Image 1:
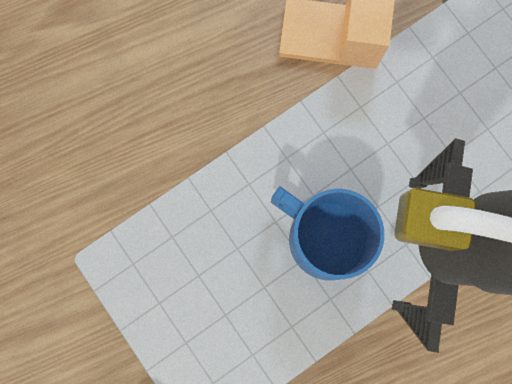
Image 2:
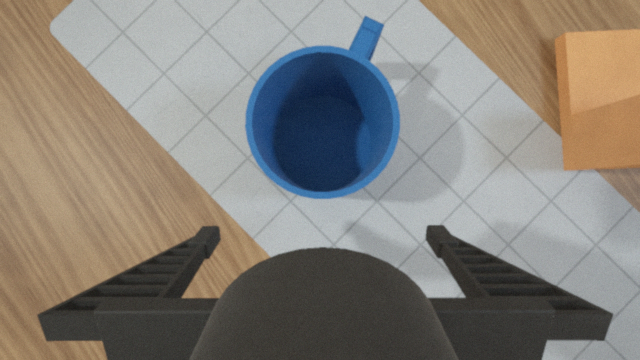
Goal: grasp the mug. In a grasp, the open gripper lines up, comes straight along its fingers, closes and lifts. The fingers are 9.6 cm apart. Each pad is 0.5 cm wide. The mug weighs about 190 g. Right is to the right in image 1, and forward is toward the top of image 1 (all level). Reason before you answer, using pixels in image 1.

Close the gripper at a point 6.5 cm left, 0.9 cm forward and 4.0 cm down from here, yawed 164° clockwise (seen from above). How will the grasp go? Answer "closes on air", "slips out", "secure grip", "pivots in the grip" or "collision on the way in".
Open fingertips: (316, 185) and (329, 290)
Their height above the table: 4.6 cm
Way in: clear.
The fingers overlap it by 3.3 cm from their tips.
Width at the pads: 7.5 cm
Once gripped, the pads press on it about 20° from head-on.
Weight: about 190 g
Center of mass: (327, 233)
The pads can hold that.
Answer: secure grip
